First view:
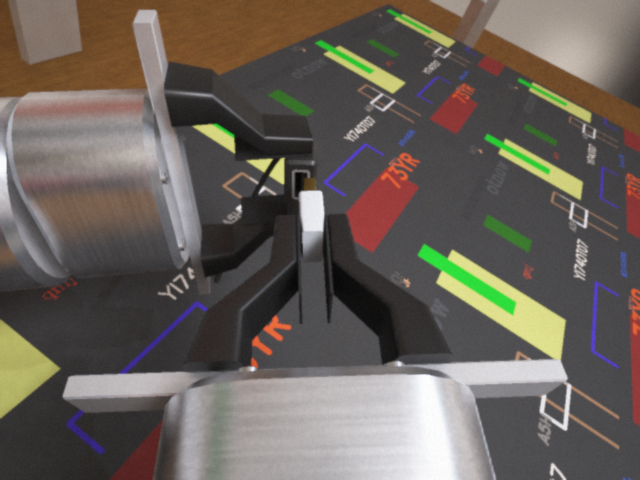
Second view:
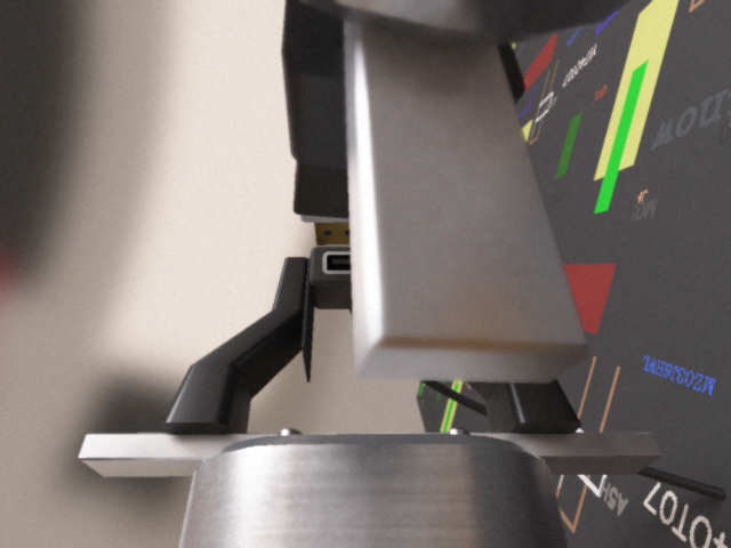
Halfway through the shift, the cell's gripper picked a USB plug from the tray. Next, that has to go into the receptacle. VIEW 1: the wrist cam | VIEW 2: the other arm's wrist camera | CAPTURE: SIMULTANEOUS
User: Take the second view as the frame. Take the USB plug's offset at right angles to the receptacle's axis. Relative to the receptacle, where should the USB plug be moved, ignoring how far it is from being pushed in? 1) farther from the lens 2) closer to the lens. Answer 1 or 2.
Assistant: 2
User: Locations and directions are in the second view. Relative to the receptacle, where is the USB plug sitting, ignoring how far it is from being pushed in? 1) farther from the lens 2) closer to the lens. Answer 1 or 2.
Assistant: 1
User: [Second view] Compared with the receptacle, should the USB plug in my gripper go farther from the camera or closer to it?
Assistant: It should go closer to the camera.
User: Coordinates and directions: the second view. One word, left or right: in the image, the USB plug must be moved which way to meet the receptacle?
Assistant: right
